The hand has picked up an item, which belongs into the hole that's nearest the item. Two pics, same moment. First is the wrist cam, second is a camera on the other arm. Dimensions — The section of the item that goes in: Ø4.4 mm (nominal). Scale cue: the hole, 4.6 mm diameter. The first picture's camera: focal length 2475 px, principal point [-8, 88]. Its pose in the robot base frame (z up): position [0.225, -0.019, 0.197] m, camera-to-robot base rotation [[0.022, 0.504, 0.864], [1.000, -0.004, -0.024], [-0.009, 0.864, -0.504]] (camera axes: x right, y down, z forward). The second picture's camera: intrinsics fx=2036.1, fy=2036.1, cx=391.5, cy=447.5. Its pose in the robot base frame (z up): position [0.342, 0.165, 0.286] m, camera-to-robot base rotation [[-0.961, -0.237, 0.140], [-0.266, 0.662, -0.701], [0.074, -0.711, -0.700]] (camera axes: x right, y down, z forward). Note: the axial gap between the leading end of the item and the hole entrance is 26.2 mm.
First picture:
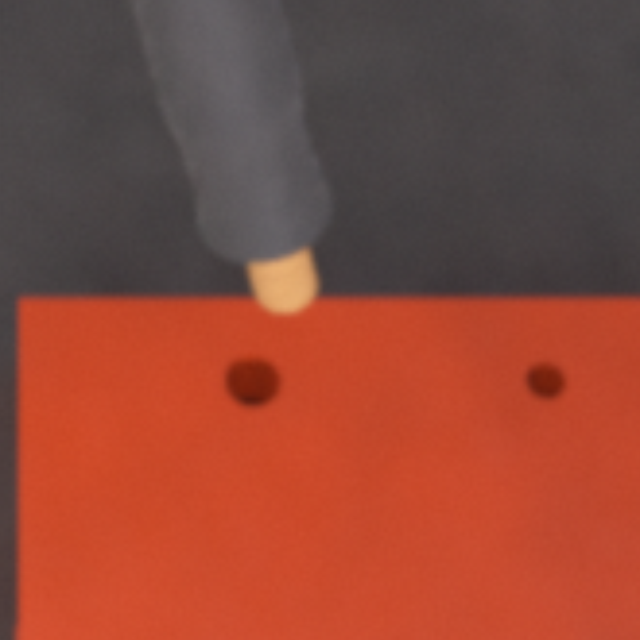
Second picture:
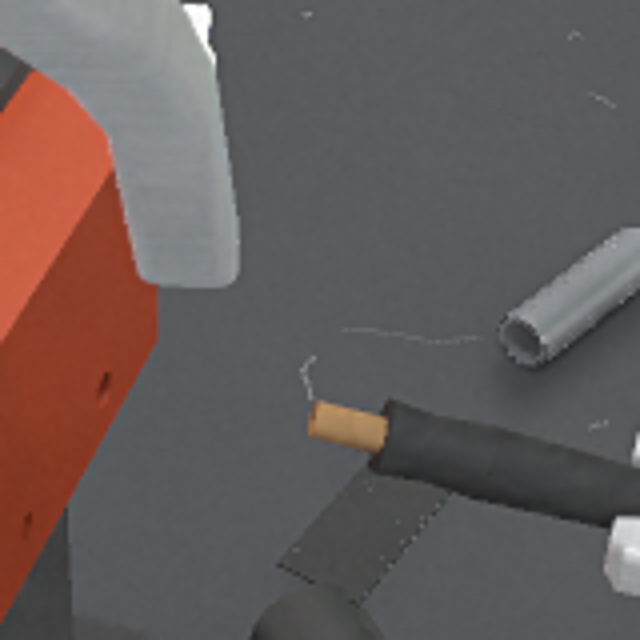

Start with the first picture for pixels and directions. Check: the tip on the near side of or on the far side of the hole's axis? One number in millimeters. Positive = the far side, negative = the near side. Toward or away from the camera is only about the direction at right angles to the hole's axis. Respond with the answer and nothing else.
-4.1
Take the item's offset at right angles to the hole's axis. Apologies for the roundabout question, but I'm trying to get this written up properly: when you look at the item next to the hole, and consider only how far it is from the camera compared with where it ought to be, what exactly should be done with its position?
Move it farther from the camera
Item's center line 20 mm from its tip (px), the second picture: [472, 459]
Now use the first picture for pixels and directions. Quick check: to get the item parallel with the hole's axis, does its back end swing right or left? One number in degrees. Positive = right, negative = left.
16.7
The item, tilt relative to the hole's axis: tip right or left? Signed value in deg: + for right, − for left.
16.7
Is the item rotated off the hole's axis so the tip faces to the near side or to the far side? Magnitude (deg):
11.7° to the near side
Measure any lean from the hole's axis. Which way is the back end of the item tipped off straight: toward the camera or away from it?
The back end is tipped away from the camera.
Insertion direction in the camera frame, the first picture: [0.02, 0.50, 0.86]
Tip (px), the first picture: [286, 289]
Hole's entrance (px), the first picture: [252, 381]
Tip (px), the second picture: [312, 418]
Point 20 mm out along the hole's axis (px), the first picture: [271, 273]
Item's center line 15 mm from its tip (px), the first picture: [247, 149]
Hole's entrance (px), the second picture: [104, 390]
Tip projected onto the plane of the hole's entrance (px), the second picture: [101, 366]
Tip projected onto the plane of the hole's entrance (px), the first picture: [260, 429]
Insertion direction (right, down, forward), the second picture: [-0.96, -0.24, 0.14]
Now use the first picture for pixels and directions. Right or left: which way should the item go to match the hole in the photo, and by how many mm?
Left, 1.3 mm
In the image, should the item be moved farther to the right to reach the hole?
No
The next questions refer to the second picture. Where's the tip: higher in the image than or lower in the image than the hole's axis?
Higher
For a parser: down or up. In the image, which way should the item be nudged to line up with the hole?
down
